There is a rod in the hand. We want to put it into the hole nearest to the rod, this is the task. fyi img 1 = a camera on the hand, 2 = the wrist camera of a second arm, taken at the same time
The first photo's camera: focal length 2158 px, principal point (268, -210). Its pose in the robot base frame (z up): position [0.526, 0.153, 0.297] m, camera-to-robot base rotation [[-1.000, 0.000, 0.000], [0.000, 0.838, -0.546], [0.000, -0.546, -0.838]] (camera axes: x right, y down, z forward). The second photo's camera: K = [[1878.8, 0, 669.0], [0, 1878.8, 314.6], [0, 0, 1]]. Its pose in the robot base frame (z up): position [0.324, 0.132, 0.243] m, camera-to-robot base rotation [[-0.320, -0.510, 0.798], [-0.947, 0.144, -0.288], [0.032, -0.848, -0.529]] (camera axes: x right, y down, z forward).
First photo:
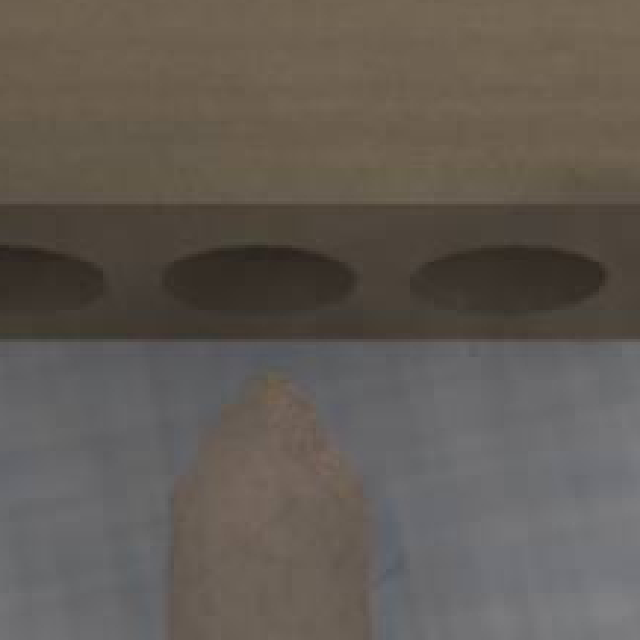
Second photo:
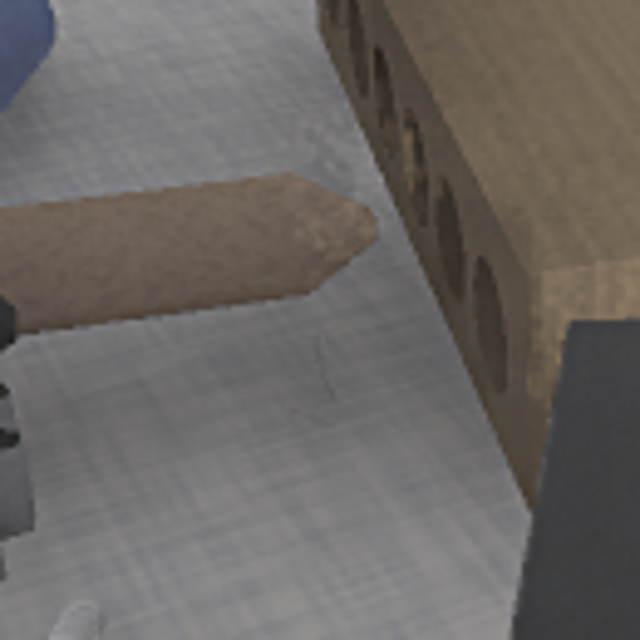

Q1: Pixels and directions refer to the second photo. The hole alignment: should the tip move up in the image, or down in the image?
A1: Down

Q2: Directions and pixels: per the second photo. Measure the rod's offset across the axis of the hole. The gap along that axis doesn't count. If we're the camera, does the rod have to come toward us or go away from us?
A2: away from us

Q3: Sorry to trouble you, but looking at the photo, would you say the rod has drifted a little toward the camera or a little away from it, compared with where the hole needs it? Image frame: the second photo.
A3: toward

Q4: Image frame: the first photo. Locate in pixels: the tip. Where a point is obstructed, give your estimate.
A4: (268, 380)

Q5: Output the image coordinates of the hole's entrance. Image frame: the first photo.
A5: (258, 281)

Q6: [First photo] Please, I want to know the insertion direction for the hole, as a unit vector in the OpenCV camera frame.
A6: [0.00, -0.84, 0.55]

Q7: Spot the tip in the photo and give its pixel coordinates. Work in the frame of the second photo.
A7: (373, 224)

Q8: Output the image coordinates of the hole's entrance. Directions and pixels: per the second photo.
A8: (450, 240)

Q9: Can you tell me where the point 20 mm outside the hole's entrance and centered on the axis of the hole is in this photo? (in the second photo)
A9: (290, 262)

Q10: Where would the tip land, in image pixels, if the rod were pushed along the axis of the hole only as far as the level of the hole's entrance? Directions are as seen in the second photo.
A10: (450, 214)

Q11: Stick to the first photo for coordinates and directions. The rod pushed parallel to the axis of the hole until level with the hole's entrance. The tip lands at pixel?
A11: (268, 263)
